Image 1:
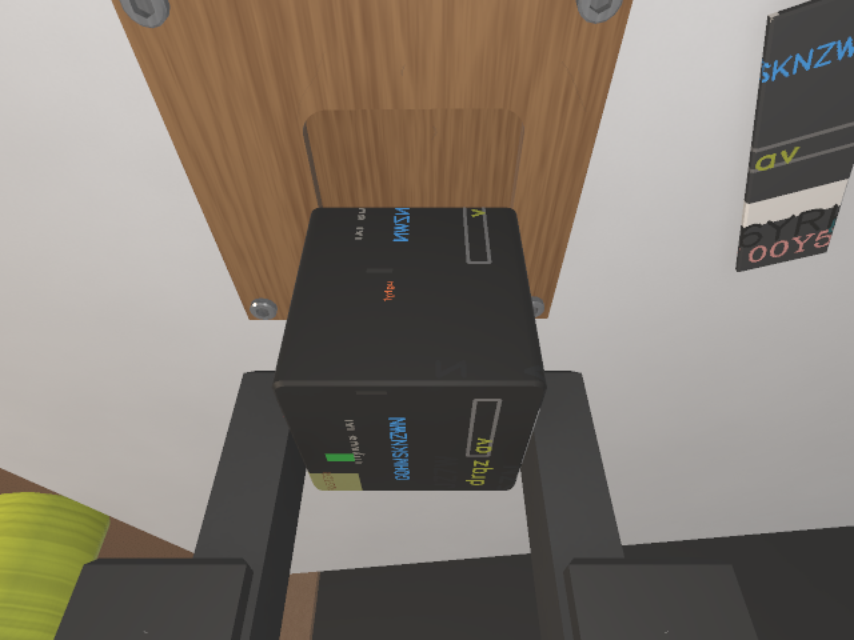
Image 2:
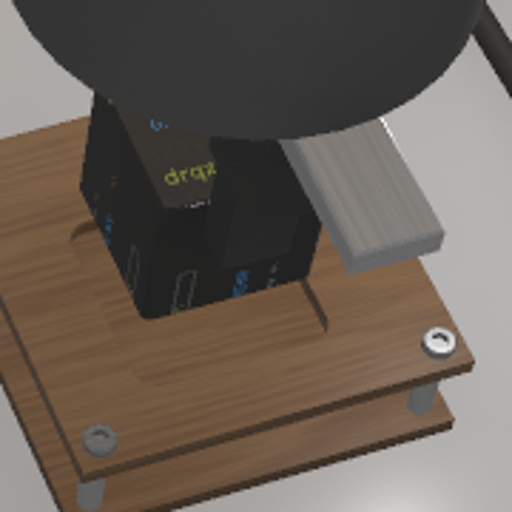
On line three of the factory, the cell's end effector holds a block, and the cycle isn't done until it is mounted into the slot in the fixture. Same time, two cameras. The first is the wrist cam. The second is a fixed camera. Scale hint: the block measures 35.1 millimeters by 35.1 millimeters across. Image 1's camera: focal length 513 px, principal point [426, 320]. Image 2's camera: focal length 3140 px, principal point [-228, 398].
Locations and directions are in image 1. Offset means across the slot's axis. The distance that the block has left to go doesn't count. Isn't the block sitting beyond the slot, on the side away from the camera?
Yes
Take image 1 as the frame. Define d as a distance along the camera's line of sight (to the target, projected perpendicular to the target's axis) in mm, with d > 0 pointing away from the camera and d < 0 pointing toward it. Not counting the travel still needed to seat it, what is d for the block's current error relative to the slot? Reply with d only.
3.6
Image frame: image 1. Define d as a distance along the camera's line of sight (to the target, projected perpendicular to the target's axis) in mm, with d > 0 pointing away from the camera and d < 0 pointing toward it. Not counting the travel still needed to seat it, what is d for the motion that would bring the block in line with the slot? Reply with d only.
-3.6
